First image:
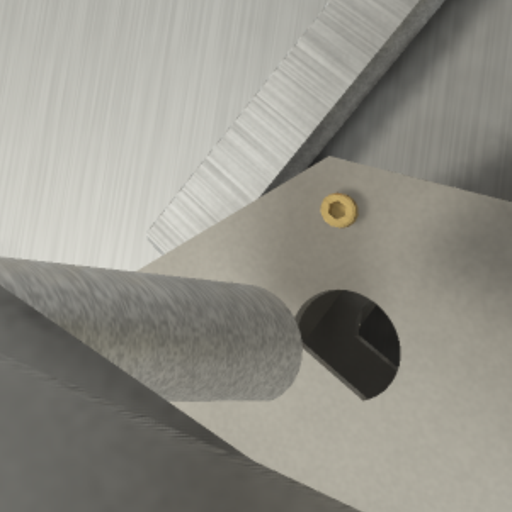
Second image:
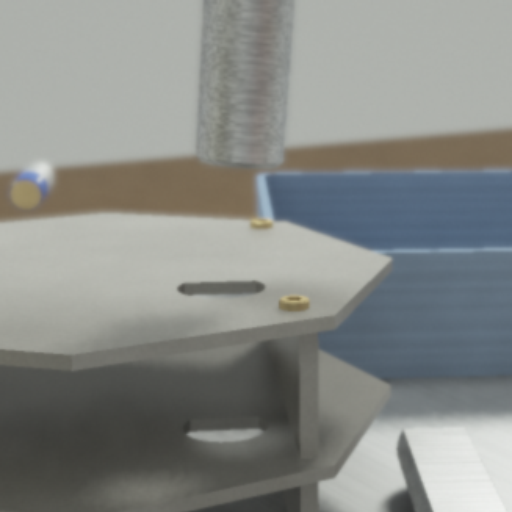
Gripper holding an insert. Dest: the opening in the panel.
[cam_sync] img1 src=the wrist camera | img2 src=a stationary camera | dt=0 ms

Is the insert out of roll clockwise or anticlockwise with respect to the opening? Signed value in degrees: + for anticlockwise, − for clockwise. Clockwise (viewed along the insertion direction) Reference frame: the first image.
8

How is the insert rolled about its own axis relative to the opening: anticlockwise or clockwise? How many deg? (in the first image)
8° anticlockwise

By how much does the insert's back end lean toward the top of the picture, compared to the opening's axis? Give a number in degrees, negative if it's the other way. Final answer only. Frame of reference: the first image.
3

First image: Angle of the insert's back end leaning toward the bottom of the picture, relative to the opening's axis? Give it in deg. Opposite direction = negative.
-3

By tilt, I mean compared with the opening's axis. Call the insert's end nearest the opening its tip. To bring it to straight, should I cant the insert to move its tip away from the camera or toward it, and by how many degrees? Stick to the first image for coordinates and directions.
Tip away from the camera, 5°

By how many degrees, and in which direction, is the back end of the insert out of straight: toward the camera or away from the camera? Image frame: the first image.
5°, away from the camera

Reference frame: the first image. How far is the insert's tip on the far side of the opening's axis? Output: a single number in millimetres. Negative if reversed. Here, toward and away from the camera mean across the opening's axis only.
4.3

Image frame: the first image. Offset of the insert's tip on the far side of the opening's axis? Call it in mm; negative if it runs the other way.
4.3
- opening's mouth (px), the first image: [344, 344]
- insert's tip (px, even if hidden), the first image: [251, 343]
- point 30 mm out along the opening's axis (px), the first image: [252, 349]
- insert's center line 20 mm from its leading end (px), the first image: [165, 338]
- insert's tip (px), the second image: [239, 163]
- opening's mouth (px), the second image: [221, 287]
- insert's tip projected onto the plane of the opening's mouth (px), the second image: [242, 283]
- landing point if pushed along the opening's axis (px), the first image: [311, 340]
